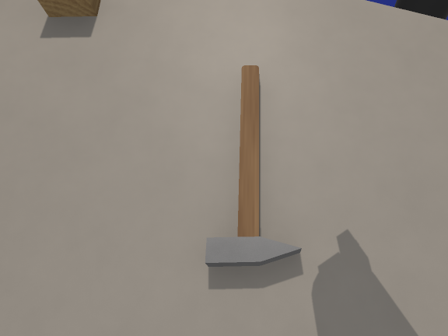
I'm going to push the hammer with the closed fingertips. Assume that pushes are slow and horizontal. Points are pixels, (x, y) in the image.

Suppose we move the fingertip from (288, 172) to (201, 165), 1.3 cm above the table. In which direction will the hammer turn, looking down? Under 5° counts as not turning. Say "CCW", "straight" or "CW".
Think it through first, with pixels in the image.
In the image, it goes mostly left.
The center of mass is at (245, 236).
The push's line passes above the center of mass.
Pushing left, above the center of mass, turns it counterclockwise.
Answer: CCW
